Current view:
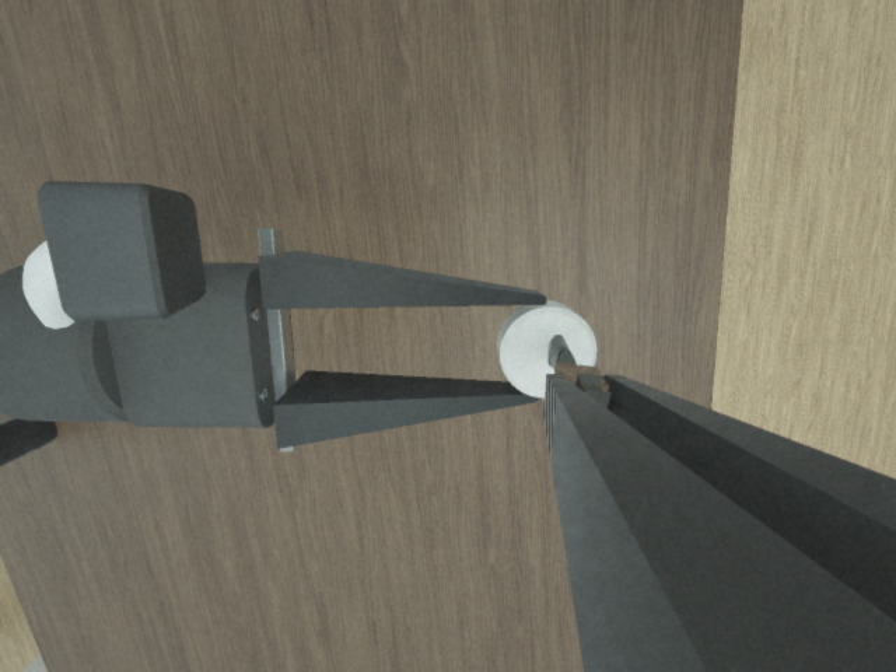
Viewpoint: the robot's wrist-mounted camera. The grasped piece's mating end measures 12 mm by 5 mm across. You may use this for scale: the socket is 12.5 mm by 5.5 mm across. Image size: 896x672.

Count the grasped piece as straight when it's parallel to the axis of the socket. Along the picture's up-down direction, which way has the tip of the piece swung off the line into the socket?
Upward
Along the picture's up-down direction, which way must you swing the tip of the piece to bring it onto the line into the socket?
Downward
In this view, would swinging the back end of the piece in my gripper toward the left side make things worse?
Yes
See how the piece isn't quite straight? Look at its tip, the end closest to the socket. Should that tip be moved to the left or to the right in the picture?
Left
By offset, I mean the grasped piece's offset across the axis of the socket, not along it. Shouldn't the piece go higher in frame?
No
